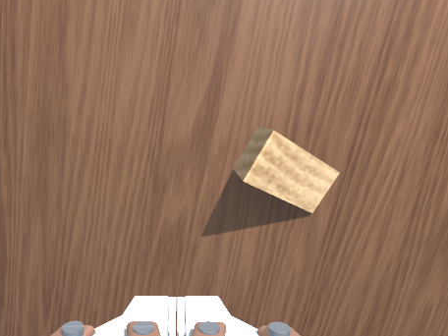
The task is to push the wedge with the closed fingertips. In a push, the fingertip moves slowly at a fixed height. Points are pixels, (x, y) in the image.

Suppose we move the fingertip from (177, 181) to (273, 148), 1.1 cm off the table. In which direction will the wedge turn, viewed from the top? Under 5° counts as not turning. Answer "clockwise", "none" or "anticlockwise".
clockwise
